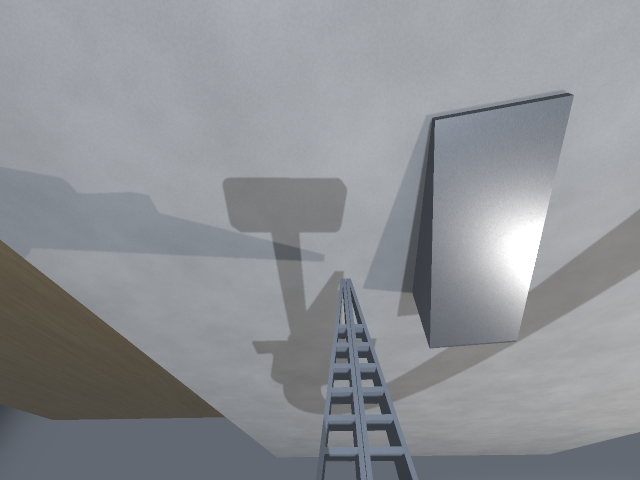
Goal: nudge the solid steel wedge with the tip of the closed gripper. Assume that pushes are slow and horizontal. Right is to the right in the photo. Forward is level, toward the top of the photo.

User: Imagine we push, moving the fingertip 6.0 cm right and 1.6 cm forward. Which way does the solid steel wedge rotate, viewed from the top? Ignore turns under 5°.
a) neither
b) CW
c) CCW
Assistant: b

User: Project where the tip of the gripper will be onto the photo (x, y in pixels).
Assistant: [463, 262]

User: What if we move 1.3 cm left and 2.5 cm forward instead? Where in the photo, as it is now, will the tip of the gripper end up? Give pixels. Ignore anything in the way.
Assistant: [323, 251]
